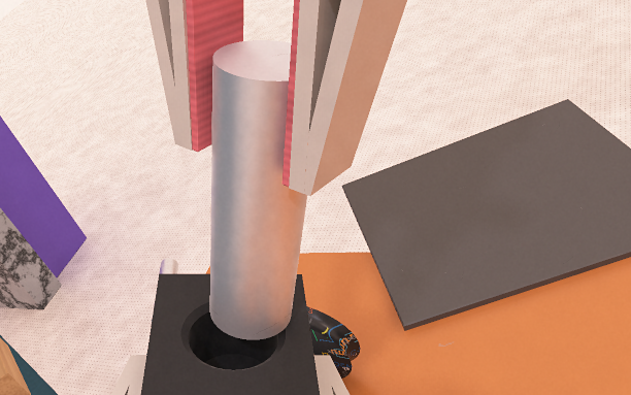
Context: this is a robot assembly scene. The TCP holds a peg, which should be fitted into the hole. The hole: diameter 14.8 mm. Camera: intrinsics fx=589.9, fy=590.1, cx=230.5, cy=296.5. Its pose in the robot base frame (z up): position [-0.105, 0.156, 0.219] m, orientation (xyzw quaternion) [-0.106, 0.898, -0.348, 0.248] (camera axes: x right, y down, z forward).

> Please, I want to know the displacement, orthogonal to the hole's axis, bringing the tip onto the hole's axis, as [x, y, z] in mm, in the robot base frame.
[1.1, 3.9, 1.2]
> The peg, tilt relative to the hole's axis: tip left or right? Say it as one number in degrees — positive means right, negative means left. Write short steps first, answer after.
Tip at x=250, y=310
30 mm back along its center line: x=262, y=144
If it were straight, that would be at x=255, y=141
The difference has a component of 7.1 px right
At about 7.57 px/mm, that's 7.1 / 7.57 = 0.9 mm
Its tail end leans asin(0.9 / 30) = 2° that way, so its tip points left
Answer: -2
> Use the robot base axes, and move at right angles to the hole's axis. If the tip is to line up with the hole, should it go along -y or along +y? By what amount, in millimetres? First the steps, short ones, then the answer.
Move right ≈ -2.8 mm, along [-0.86, -0.34, -0.37]
Move to the far side ≈ -3.2 mm, along [0.38, -0.92, -0.06]
y: -2.8 × -0.34 + -3.2 × -0.92 = 3.9 mm
Answer: +y, 3.9 mm
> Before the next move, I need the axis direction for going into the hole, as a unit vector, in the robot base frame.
[0.32, 0.19, -0.93]
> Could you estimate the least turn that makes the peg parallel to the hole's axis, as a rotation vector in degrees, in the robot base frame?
[0, 2, 1]
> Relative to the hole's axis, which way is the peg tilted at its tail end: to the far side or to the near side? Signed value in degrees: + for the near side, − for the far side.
1
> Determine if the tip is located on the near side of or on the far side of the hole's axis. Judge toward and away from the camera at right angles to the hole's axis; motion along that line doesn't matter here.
far side
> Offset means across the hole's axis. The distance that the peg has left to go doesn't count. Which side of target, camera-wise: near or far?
Far.
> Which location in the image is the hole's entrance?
x=233, y=331
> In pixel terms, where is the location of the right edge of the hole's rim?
x=278, y=332
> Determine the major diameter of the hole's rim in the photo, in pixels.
91 px
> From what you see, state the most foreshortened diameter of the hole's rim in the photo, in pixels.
63 px
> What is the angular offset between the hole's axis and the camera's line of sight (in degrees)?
46 degrees
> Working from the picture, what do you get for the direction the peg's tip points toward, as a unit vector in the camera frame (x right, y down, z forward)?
[-0.03, 0.75, 0.66]
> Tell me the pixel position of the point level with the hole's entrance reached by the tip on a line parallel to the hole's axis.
x=250, y=318
